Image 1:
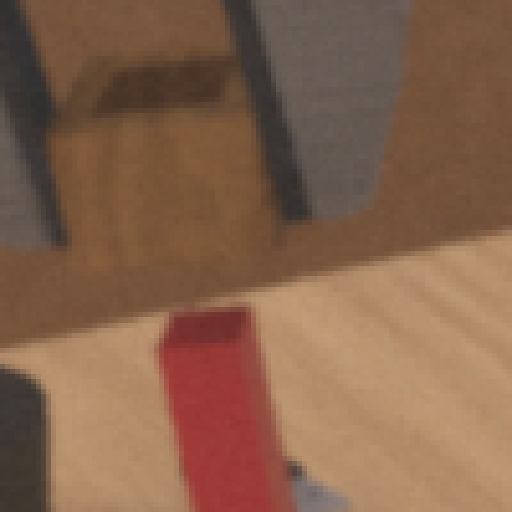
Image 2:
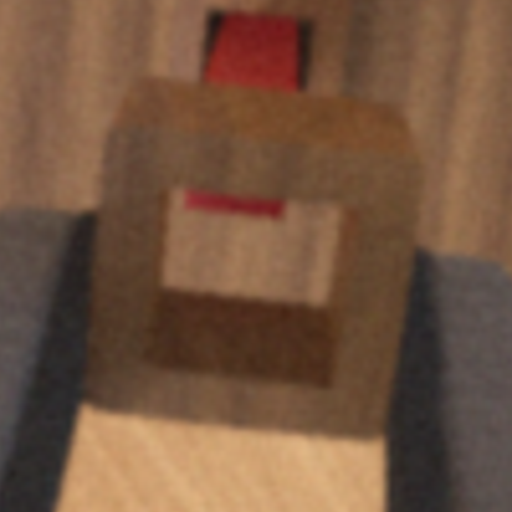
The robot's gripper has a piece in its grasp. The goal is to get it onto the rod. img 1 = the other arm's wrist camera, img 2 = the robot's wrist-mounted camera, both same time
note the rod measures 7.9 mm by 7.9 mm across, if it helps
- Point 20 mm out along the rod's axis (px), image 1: (159, 128)
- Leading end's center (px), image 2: (254, 218)
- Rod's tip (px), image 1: (203, 326)
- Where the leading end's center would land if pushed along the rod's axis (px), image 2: (259, 175)
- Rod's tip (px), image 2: (239, 166)

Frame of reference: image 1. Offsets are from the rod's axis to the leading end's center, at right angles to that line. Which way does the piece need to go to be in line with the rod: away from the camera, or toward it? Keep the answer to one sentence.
It needs to go away from the camera.

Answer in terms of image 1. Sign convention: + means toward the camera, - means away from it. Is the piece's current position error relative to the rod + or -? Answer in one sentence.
The error is +.
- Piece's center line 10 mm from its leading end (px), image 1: (174, 121)
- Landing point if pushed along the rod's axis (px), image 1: (219, 327)
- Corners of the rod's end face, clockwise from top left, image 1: (170, 312), (252, 303), (237, 341), (154, 350)

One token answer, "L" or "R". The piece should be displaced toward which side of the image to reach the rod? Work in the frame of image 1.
L

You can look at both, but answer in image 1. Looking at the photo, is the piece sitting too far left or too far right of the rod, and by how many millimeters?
Too far right, 1 mm
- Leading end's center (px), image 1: (195, 222)
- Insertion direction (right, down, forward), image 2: [0.07, -0.19, 0.98]
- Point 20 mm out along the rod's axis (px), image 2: (224, 253)
